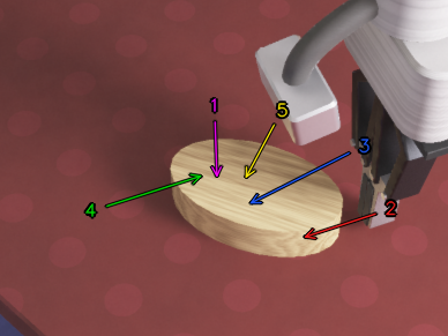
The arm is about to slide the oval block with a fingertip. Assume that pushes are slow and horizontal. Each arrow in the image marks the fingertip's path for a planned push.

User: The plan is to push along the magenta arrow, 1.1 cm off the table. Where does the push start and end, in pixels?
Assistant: From [215, 121] to [216, 175]

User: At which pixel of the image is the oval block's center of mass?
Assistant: [255, 197]

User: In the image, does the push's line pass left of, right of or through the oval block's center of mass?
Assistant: Left of it

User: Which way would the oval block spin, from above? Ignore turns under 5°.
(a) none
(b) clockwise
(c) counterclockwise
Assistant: c
